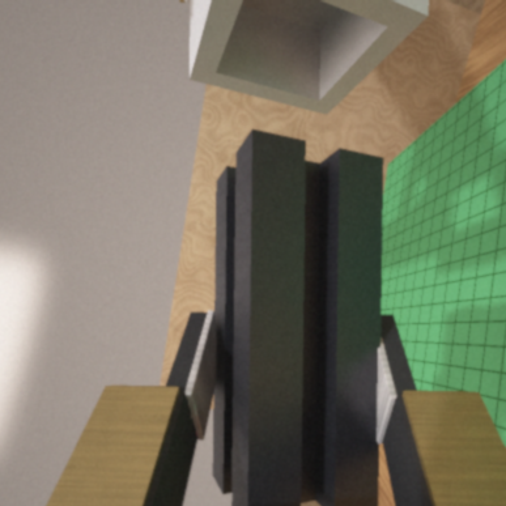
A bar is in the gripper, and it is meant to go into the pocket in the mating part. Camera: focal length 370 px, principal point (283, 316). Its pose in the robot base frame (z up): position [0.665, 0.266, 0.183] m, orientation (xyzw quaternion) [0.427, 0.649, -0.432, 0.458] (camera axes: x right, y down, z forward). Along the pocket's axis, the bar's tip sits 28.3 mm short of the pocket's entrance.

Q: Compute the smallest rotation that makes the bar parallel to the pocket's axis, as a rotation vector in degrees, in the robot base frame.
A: [0, 0, 0]
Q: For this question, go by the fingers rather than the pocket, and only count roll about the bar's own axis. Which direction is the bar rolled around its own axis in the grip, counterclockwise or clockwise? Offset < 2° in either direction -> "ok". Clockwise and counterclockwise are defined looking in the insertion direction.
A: Clockwise
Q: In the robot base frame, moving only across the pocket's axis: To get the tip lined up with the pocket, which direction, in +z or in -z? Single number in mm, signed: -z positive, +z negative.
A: -0.1
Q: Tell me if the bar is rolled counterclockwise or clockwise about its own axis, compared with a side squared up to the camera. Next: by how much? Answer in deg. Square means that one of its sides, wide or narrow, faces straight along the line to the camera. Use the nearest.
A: Clockwise, 24°
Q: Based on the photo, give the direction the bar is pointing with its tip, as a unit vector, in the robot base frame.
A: [-0.95, -0.25, 0.16]
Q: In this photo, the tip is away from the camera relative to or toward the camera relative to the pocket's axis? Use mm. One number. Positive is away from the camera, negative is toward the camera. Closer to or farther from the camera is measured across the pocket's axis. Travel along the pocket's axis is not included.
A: -0.1
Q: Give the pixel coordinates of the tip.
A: (292, 170)
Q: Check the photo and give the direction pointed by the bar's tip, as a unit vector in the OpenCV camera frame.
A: [0.01, -1.00, -0.01]
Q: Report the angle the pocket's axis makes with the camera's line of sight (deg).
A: 55°
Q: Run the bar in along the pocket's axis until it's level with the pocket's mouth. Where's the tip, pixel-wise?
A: (294, 51)
